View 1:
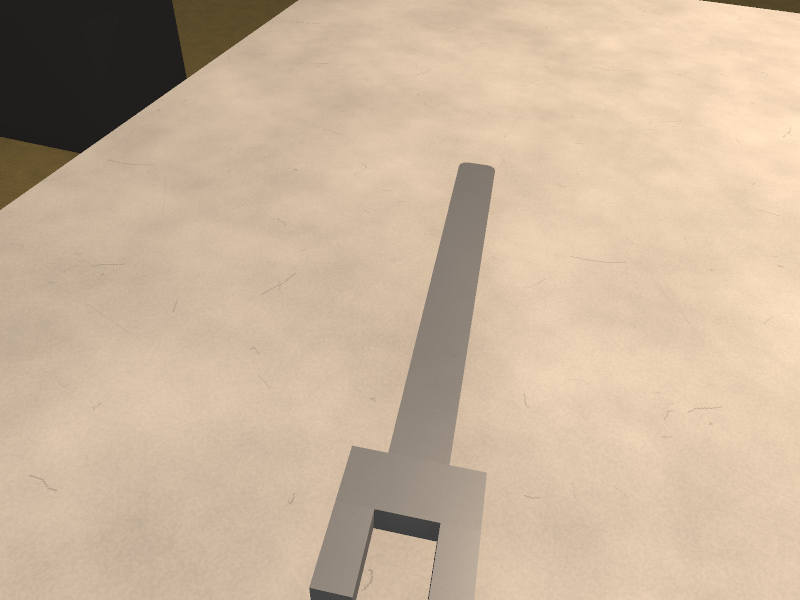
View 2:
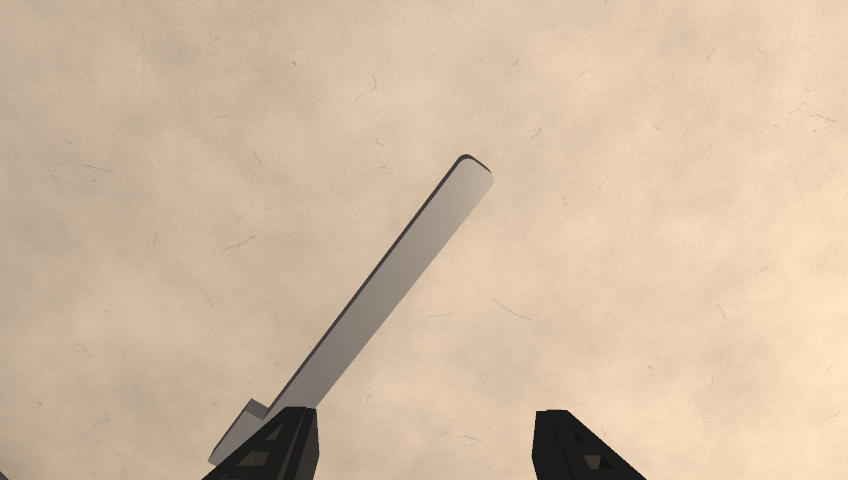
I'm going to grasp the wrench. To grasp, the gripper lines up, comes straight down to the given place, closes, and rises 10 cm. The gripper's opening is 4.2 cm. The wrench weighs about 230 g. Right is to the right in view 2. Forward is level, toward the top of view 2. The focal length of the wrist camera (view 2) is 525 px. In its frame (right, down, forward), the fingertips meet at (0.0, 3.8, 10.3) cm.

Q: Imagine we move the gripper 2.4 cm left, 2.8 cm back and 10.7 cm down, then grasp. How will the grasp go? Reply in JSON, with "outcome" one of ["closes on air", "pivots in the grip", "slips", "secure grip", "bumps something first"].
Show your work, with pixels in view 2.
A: Open fingertips: (314, 306) and (417, 307)
Their height above the table: 1.3 cm
Way in: clear.
Between the pads: nothing. They close 0.4 cm short of it.
Answer: {"outcome": "closes on air"}

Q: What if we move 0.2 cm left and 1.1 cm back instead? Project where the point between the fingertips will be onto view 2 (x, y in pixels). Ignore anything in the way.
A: (414, 477)

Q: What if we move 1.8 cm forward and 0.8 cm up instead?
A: (424, 376)
